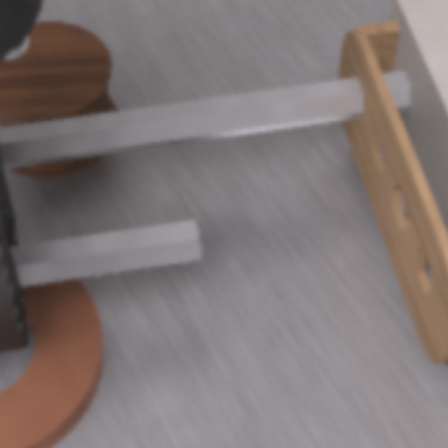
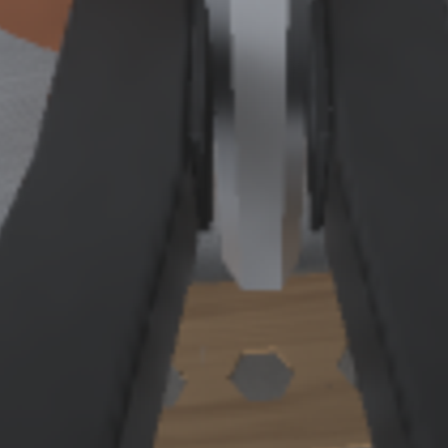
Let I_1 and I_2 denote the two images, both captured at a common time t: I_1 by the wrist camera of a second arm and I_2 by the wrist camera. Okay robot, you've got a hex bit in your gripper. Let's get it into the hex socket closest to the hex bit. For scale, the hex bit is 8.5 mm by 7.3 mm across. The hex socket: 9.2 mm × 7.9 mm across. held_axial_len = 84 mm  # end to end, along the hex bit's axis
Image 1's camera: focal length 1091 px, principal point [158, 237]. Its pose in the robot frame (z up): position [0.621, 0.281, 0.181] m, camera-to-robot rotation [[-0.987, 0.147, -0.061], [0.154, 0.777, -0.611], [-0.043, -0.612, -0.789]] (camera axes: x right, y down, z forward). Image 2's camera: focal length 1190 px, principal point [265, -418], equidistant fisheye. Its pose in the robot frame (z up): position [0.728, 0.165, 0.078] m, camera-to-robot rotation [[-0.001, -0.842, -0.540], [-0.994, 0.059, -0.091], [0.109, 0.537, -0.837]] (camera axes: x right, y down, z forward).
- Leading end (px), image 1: [198, 239]
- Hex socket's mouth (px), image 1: [399, 207]
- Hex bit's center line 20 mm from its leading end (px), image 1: [91, 255]
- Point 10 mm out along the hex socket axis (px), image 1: [347, 215]
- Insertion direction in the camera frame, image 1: [0.99, -0.15, 0.06]
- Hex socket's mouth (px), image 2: [262, 374]
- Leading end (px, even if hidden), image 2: [261, 262]
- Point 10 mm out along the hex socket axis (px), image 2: [261, 351]
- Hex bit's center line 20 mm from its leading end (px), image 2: [260, 180]
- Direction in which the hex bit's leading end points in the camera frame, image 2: [0.00, 0.84, 0.54]
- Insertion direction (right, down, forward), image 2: [0.00, 0.84, 0.54]
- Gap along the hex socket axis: 38.2 mm
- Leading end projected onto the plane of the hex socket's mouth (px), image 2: [262, 370]
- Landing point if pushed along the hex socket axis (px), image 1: [399, 209]
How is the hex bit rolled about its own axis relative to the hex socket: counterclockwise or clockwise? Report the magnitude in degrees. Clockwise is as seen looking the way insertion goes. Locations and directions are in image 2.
6 degrees clockwise
